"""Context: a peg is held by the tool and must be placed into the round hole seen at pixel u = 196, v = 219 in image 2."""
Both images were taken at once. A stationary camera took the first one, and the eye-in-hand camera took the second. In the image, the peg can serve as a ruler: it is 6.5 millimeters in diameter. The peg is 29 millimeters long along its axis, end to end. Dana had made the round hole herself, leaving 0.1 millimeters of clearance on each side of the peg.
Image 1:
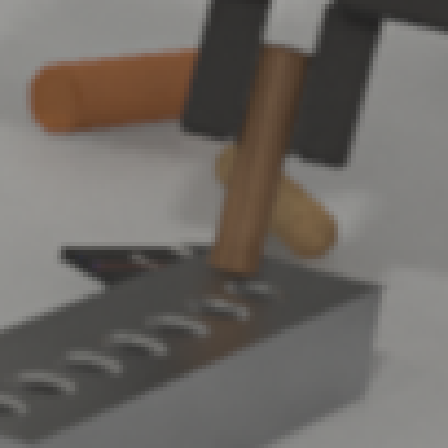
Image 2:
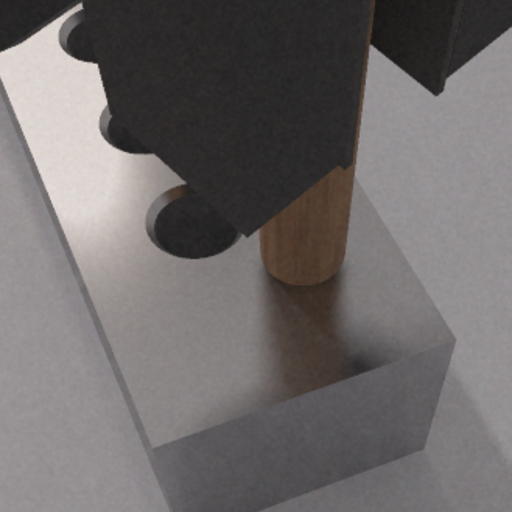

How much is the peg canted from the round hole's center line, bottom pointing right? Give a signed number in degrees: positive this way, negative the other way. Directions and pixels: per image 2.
-0.2

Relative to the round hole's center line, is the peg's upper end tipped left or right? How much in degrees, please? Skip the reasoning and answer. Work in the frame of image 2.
Right, 0.2°

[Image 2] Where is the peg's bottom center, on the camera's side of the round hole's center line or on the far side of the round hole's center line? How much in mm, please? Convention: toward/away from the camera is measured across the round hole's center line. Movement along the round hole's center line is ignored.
Camera's side, 4.1 mm

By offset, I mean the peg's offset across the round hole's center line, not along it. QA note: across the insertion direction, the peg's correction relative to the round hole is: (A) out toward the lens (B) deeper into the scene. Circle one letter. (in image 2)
B

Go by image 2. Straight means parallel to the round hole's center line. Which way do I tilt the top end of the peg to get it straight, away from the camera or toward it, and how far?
Away from the camera, 7.0 degrees

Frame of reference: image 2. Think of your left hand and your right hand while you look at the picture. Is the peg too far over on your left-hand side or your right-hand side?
It's too far over on the right-hand side.

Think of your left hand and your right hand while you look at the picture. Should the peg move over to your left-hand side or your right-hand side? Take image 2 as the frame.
It should move over to the left-hand side.
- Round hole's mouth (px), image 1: (256, 292)
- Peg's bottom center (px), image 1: (233, 267)
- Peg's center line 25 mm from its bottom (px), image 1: (279, 81)
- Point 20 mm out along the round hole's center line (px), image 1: (281, 141)
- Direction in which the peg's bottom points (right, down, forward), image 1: [-0.20, 0.96, 0.18]
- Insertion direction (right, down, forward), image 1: [-0.11, 0.96, 0.26]
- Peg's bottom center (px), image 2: (302, 248)
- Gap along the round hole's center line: 0.5 mm
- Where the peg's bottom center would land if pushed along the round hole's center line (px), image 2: (302, 254)
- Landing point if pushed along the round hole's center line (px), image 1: (232, 271)

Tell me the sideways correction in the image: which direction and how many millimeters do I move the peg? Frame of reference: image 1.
Right, 3.4 mm

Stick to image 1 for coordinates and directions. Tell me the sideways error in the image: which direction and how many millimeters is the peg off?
Left, 3.4 mm
